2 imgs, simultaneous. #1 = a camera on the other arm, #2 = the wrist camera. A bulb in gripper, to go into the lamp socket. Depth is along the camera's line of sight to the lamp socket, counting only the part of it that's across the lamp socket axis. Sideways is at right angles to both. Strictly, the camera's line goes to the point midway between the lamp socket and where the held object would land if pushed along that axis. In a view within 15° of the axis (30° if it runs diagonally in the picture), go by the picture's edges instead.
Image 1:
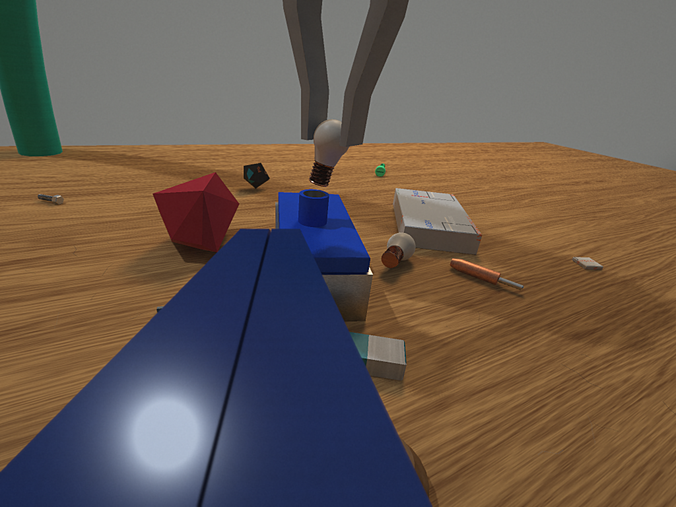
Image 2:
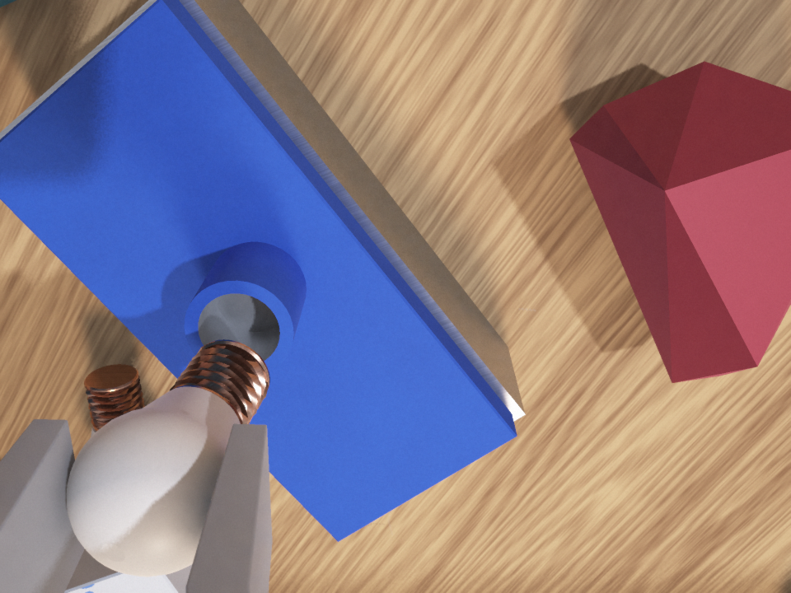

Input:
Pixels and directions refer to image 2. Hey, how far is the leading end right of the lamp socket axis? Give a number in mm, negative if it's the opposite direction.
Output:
1.9
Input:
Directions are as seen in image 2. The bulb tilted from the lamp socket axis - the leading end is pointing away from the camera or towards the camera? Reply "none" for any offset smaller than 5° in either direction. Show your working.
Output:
Leading end at (234, 370)
30 mm back along its center line: (151, 495)
If it were straight, that would be at (189, 479)
The difference has a component of 31.8 px away from the camera
At about 5.72 px/mm, that's 31.8 / 5.72 = 5.6 mm
Its tail end leans asin(5.6 / 30) = 11° that way, so its leading end points towards the camera
Answer: Towards
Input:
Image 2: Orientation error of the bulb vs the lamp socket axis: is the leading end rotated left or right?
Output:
Right
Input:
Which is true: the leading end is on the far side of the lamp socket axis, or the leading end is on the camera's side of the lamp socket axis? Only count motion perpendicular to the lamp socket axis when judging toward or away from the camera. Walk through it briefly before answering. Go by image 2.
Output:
Image 2: leading end at (234, 370), lamp socket at (239, 330)
Image 1: leading end at (318, 182), lamp socket at (314, 193)
Let g be the gap along the axis, d the offset away from image 2's camera, and s the offset to the right in image 2
s ≈ 1.9 mm
In image 2 it looks 6.7 mm out along the axis: 0.49 g + 0.87 d - 0.01 s = 6.7
In image 1 it looks 7.3 mm out along the axis: 0.95 g + 0.18 d + 0.25 s = 7.3
Solving: g = 6.4 mm, d = 4.1 mm
Answer: Far side
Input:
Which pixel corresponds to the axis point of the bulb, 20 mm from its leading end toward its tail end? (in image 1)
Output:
(327, 153)
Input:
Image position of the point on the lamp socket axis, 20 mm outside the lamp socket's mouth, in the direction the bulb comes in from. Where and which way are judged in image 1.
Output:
(316, 163)
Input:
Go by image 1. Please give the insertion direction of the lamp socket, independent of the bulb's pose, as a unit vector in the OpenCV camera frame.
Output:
[-0.09, 0.89, 0.46]
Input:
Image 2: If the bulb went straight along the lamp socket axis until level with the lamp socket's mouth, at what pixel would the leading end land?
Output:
(241, 353)
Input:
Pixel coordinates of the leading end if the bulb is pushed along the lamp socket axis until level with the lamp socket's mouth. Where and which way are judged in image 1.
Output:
(317, 192)
